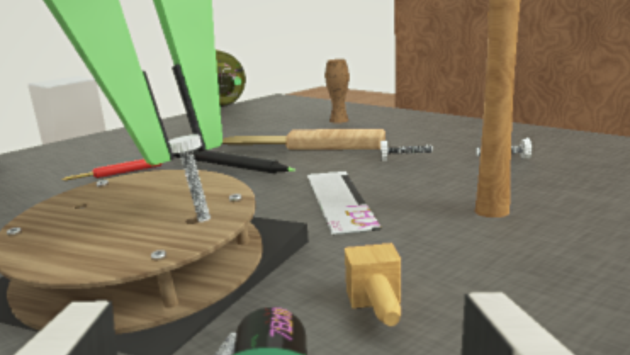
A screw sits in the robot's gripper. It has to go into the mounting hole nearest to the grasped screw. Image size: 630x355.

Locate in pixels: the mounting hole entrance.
(193, 220)
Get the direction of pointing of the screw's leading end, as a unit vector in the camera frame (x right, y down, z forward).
[0.18, 0.91, 0.37]
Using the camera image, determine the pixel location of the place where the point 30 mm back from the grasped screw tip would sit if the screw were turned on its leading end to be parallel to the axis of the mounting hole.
(188, 143)
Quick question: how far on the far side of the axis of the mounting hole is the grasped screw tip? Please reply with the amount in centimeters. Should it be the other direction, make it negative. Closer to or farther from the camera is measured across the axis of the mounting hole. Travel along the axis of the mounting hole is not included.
-0.21
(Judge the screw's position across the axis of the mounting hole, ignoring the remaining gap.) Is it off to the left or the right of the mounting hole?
right
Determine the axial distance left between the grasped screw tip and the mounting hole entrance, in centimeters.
0.04 cm
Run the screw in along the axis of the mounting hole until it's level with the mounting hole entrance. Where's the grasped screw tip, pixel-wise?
(204, 220)
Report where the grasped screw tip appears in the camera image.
(204, 219)
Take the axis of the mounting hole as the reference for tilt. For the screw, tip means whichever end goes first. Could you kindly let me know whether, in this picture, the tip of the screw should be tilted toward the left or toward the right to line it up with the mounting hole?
The tip should be tilted toward the left.
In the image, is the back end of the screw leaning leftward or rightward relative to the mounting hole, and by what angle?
Leftward, 3°
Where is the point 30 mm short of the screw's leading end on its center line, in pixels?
(183, 141)
